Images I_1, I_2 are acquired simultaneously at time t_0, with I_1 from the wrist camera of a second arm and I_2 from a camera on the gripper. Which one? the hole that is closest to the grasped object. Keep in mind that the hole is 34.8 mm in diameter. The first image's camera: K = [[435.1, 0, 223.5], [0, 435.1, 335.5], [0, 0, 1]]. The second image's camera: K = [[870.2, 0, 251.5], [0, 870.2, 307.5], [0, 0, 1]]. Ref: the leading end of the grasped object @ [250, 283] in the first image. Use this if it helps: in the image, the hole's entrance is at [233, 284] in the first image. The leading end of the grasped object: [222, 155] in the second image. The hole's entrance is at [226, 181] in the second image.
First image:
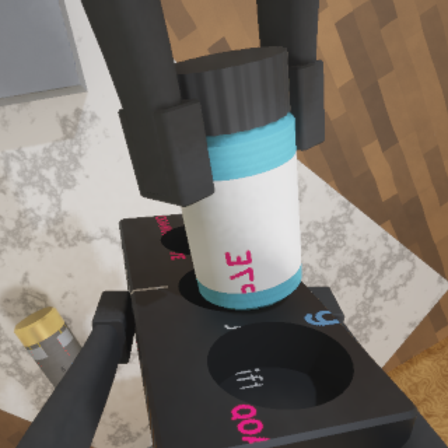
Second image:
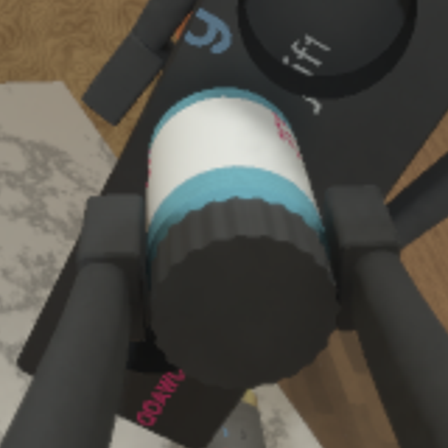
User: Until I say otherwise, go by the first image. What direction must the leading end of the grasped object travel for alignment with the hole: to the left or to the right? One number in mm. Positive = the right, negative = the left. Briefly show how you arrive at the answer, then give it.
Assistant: Leading end at [250, 283], hole at [233, 284]
Gap along the axis ≈ 2.5 mm
Pushed straight in, it lands at [249, 291]
Its miss has a component of 16.9 px to the right
Scale that way ≈ 3.21 px/mm
Offset = 16.9 / 3.21 = 5.3 mm
Answer: -5.3
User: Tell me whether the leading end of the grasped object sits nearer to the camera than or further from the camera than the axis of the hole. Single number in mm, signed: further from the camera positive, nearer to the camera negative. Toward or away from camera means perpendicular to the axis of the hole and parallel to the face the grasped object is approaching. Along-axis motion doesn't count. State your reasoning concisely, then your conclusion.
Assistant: The first image: leading end at [250, 283], hole at [233, 284]
The second image: leading end at [222, 155], hole at [226, 181]
Let g be the gap along the axis, d the offset away from the first image's camera, and s the offset to the right in the first image
s ≈ 5.3 mm
In the first image it looks 0.1 mm out along the axis: 0.89 g + 0.45 d - 0.01 s = 0.1
In the second image it looks -4.9 mm out along the axis: 0.42 g + 0.77 d - 0.48 s = -4.9
Solving: g = 2.4 mm, d = -4.4 mm
Answer: -4.4
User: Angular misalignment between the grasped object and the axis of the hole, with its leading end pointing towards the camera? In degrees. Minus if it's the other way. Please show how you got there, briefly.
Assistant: If it were straight, the grasped object would be seen about 63° from end-on
It's seen about 58° from end-on
Its back end leans 63 - 58 = 5° nearer to the camera, so its leading end points further from the camera
Answer: -5
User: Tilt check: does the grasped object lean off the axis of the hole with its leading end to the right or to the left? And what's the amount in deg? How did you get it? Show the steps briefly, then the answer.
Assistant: Leading end at [250, 283]
50 mm back along its center line: [225, 102]
If it were straight, that would be at [256, 97]
The difference has a component of 30.6 px to the left
At about 4.21 px/mm, that's 30.6 / 4.21 = 7.3 mm
Its back end leans asin(7.3 / 50) = 8° that way, so its leading end points to the right
Answer: 8° right
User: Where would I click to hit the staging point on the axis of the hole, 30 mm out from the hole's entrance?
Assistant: [234, 187]
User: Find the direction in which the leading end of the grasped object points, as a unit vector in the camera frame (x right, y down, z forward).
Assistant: [0.15, 0.77, 0.62]
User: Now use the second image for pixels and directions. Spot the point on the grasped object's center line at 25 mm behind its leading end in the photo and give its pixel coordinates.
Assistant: [230, 213]
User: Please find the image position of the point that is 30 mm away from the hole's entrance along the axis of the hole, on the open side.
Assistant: [210, 247]
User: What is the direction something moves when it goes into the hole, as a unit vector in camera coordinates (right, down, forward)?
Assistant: [0.08, -0.54, 0.84]
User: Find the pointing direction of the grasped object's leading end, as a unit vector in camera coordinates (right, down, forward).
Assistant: [-0.09, -0.57, 0.82]
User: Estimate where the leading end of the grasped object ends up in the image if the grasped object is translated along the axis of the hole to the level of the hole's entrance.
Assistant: [224, 151]
